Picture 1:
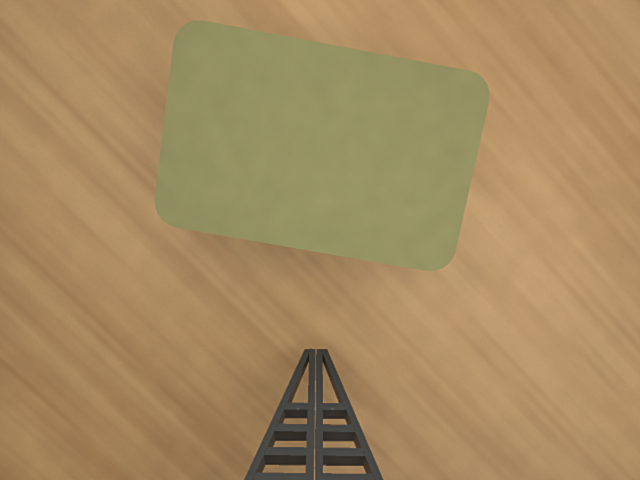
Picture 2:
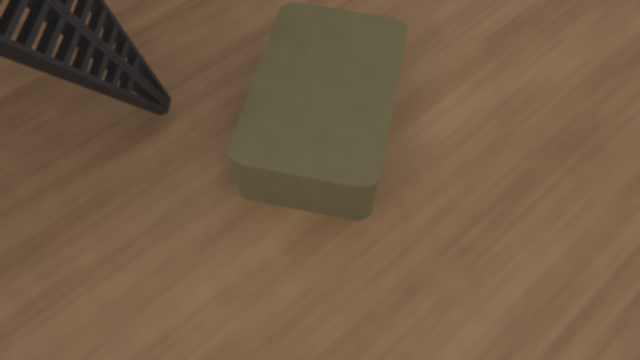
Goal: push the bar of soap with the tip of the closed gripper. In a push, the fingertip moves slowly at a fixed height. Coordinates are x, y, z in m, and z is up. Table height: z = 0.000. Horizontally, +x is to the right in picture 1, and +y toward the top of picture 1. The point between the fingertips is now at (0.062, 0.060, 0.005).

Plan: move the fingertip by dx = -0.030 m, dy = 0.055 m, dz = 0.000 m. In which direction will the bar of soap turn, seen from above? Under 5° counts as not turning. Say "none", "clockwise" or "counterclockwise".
clockwise
